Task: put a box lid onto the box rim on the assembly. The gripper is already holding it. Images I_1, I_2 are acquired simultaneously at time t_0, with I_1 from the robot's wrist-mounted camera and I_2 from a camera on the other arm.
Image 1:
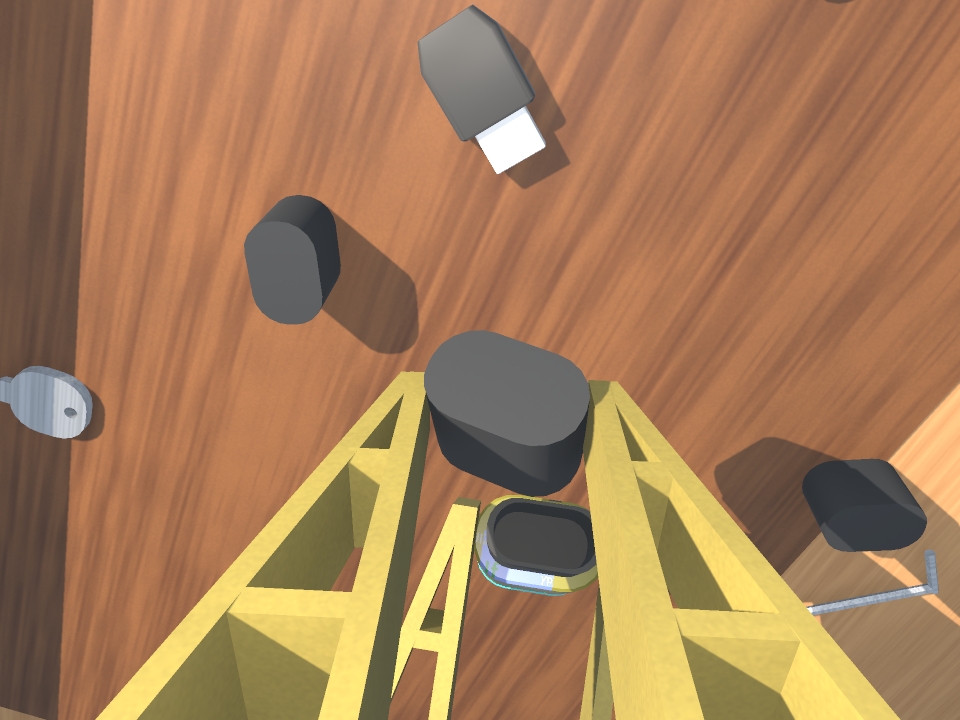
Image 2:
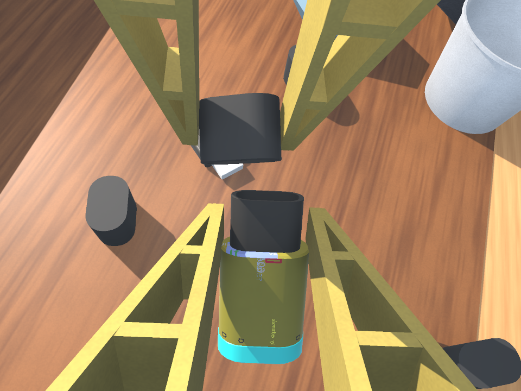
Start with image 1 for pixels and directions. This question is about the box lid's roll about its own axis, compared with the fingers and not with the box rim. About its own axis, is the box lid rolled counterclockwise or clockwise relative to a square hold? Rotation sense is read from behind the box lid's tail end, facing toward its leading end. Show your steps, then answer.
Across its leading end, its midline runs from [443, 416] to [578, 469]
Square in the fingers, that would run from [436, 441] to [583, 442]
So it's rolled about 23° clockwise
=> Clockwise

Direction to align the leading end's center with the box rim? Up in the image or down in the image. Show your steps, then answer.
Leading end at [509, 441], box rim at [544, 535]
Gap along the axis ≈ 7.1 mm
Pushed straight on, it lands at [508, 449]
Its miss has a component of 85.4 px up in the image
Scale that way ≈ 5.35 px/mm
Offset = 85.4 / 5.35 = 16.0 mm
=> Down

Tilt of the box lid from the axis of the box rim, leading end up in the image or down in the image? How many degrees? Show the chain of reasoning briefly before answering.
Leading end at [509, 441]
20 mm back along its center line: [505, 385]
If it were straight, that would be at [511, 414]
The difference has a component of 30.1 px up in the image
At about 6.12 px/mm, that's 30.1 / 6.12 = 4.9 mm
Its tail end leans asin(4.9 / 20) = 14° that way, so its leading end points down in the image
=> Down, 14°

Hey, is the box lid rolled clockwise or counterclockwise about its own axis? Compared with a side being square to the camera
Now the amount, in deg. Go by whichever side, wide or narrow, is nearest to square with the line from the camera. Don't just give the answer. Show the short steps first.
Across its leading end, its midline runs from [443, 416] to [578, 469]
Square to the camera, that would run from [436, 446] to [582, 437]
So it's rolled about 27° clockwise
=> Clockwise, 27°

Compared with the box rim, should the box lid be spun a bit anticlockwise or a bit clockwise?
anticlockwise

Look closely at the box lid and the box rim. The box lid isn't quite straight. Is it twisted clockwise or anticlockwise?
clockwise

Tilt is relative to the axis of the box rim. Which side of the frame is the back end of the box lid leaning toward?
Left
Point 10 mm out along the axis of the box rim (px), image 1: [548, 529]
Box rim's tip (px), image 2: [267, 195]
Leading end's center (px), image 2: [240, 162]
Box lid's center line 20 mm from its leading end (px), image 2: [238, 101]
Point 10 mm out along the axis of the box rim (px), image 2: [269, 162]
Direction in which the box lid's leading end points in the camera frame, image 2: [0.04, 1.00, 0.02]
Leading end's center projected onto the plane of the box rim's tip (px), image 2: [240, 183]
